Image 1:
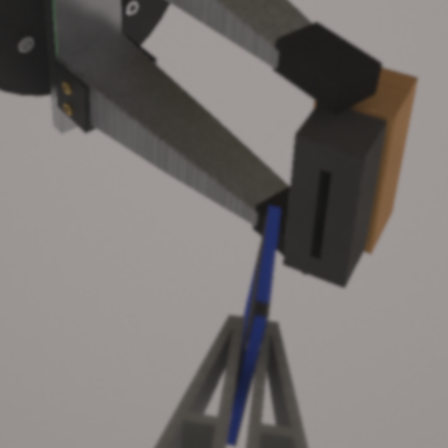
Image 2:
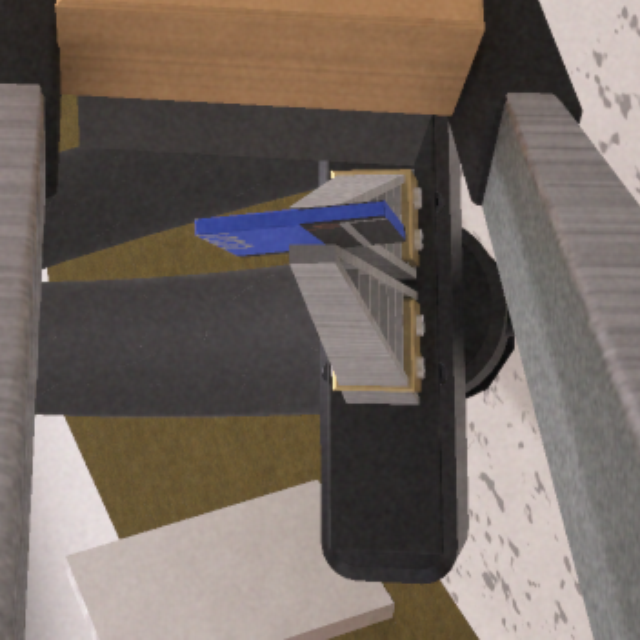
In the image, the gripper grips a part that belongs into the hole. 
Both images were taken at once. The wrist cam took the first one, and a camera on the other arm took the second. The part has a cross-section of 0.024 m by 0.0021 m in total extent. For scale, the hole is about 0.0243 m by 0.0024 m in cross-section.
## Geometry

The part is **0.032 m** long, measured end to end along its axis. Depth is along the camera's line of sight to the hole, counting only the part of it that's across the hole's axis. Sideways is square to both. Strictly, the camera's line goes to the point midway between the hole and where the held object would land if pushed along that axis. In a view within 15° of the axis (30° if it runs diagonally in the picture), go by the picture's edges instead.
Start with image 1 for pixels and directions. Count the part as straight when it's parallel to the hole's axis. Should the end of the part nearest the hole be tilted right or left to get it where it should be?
right
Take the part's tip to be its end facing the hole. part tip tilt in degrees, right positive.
-13.7
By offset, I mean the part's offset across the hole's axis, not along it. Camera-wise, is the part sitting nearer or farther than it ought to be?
nearer
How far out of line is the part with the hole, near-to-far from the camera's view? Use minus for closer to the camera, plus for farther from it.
-6 mm
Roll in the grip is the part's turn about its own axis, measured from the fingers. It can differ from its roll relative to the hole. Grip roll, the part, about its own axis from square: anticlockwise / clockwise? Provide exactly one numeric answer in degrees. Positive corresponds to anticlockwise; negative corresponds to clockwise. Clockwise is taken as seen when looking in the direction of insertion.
-5.1
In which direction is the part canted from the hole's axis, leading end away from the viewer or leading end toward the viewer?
Away
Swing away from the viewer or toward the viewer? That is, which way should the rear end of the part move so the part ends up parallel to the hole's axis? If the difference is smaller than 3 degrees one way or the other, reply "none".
Away
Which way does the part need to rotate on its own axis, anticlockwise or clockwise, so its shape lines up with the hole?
Anticlockwise
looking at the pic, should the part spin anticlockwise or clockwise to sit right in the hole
anticlockwise
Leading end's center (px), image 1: (261,263)
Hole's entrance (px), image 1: (320,216)
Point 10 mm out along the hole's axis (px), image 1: (301,246)
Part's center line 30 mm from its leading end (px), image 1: (245,374)
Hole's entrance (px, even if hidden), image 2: (247,100)
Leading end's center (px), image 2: (288,217)
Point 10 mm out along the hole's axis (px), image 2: (240,142)
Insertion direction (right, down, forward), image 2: [0.00, -0.50, -0.86]
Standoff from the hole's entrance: 24 mm
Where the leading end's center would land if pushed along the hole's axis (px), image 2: (309,123)
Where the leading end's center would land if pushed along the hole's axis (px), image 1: (311,186)
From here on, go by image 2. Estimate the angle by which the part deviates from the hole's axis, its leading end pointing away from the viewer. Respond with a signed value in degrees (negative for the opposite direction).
-21.7
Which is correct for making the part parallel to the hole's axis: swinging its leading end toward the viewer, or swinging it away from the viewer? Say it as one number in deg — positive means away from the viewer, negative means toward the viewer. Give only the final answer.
21.7
